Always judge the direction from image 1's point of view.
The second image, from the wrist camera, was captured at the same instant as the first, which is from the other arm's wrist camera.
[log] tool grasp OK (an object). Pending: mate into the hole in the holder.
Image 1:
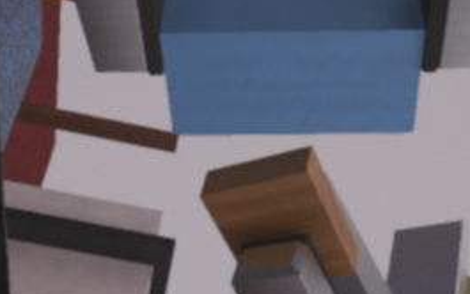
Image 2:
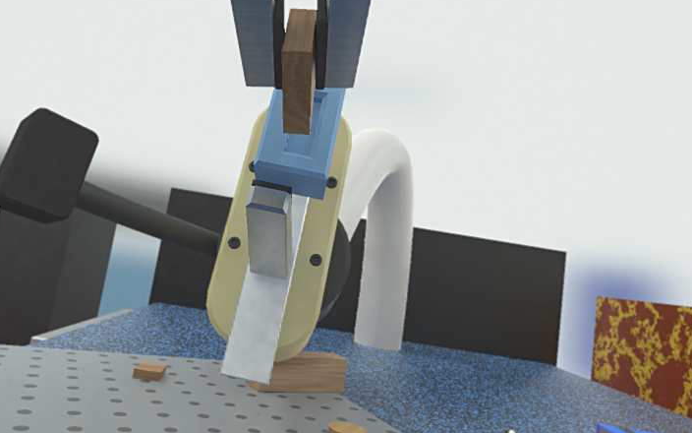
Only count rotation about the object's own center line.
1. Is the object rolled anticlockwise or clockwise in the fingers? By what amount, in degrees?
4.3° anticlockwise
